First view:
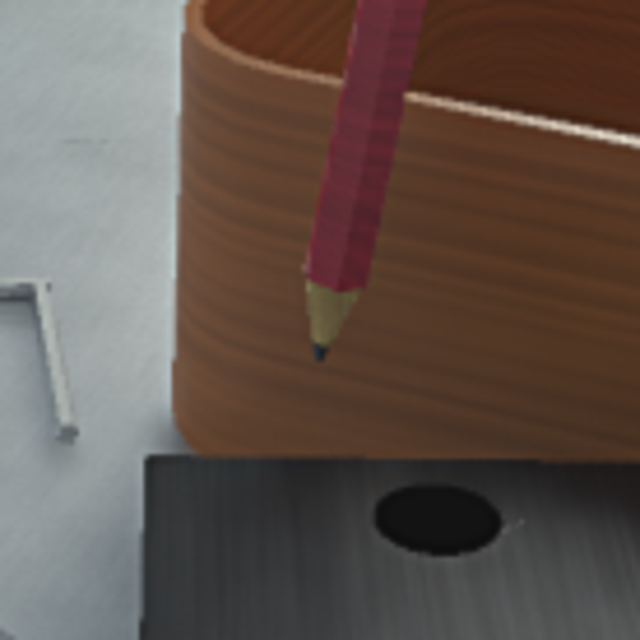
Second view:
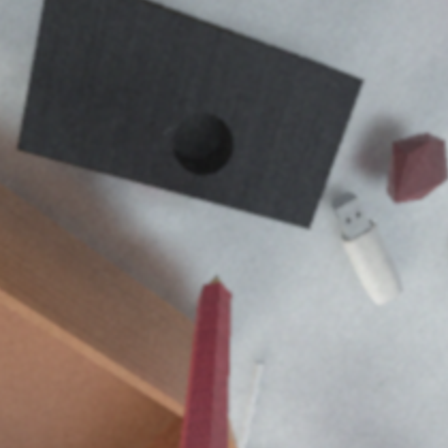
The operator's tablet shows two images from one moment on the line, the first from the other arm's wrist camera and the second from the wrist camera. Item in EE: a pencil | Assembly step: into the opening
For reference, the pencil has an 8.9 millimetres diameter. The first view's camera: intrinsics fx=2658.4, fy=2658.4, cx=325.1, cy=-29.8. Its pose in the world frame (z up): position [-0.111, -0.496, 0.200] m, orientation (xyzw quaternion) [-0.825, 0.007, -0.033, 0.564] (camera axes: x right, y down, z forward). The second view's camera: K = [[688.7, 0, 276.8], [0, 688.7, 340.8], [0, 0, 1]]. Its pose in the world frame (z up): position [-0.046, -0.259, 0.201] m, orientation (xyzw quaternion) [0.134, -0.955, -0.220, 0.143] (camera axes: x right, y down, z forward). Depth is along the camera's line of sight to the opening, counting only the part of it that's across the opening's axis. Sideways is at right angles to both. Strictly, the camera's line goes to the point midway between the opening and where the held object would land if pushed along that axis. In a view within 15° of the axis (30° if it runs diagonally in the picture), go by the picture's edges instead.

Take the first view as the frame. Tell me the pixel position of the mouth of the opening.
(437, 519)
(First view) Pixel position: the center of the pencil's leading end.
(318, 361)
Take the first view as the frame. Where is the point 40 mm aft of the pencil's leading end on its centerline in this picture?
(378, 67)
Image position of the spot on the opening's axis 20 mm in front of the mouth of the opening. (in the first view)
(448, 369)
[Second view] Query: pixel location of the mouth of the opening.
(203, 144)
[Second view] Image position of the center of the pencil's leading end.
(216, 277)
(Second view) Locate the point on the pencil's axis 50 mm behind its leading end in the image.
(208, 380)
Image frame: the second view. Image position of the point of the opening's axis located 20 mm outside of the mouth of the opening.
(214, 164)
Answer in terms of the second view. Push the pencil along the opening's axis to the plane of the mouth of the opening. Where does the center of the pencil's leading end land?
(215, 273)
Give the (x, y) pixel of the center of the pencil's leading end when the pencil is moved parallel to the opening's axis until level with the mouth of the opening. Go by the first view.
(317, 379)
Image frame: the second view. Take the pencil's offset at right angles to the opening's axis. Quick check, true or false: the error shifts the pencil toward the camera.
False
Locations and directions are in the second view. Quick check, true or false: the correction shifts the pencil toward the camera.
True
